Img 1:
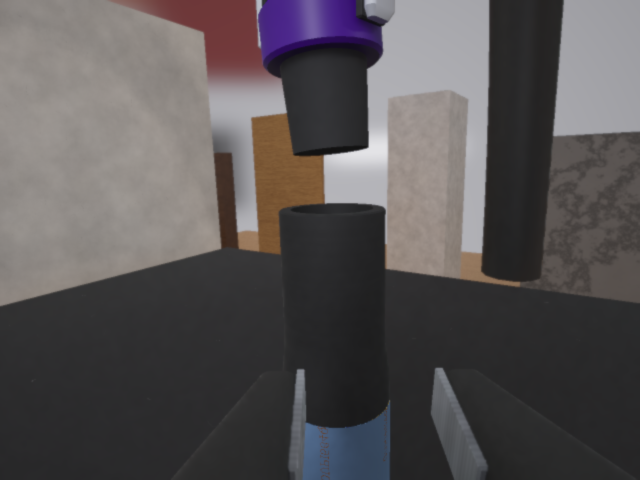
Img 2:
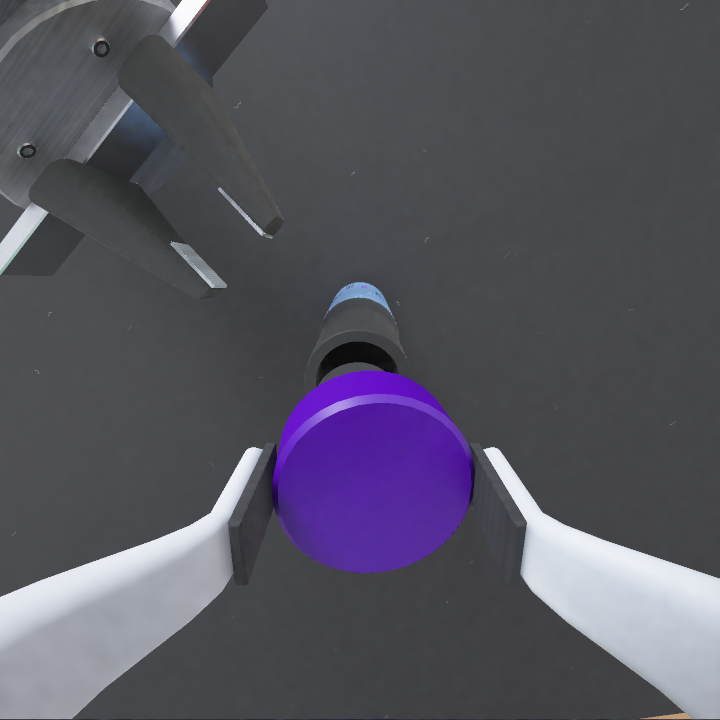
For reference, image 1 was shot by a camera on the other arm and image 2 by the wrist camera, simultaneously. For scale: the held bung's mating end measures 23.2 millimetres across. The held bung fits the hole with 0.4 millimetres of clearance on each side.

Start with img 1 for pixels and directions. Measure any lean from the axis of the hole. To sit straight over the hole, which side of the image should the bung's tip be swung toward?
Left
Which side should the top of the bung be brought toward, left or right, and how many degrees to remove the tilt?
Right, 4°
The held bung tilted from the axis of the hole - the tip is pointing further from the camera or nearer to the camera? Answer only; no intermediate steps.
nearer
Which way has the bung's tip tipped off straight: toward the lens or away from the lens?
Toward the lens, by 4°.
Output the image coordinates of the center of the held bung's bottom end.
(331, 151)
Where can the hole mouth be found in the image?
(331, 208)
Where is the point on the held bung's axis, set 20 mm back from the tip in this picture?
(324, 76)
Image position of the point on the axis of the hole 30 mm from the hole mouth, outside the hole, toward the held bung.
(329, 98)
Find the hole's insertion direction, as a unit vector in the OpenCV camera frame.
[0.03, 0.98, 0.20]
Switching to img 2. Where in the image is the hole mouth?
(357, 382)
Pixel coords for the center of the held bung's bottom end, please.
(356, 403)
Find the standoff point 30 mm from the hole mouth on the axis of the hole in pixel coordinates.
(356, 429)
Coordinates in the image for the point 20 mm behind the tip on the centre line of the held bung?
(365, 442)
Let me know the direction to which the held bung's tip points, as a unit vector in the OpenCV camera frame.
[-0.09, -0.27, 0.96]
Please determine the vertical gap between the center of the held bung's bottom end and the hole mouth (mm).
16.0
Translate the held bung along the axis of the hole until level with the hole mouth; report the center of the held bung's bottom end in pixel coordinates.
(357, 382)
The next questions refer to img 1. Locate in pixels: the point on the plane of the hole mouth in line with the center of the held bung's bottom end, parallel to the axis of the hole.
(332, 208)
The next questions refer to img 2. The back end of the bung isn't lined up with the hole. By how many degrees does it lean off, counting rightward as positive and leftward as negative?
+5°
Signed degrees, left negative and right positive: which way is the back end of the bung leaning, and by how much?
+5°
